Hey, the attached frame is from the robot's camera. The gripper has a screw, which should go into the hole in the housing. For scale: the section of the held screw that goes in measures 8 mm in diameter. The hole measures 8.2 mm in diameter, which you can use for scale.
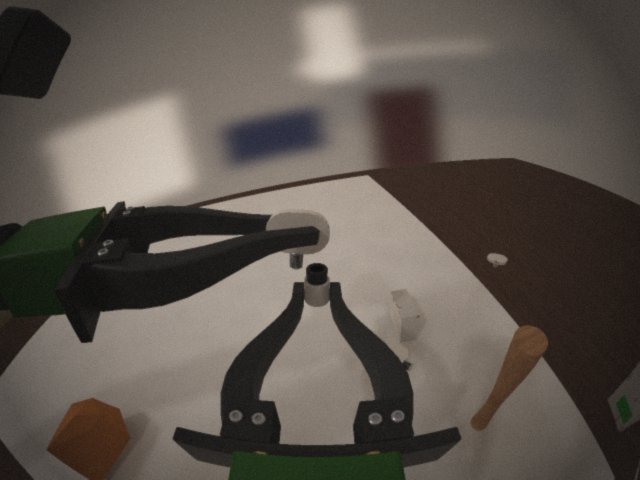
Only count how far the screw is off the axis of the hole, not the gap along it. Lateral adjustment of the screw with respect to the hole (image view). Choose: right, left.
Right
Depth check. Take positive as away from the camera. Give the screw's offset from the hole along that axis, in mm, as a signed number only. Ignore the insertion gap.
-2.3
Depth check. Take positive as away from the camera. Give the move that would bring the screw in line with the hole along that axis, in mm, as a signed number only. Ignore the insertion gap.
+2.3
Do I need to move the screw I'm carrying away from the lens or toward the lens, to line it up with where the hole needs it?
I need to move it away from the lens.
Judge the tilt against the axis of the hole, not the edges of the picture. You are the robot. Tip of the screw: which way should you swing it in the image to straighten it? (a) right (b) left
a
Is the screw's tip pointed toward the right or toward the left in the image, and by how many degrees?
Toward the left, 5°
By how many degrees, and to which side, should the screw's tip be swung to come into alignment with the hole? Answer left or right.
5 degrees, right
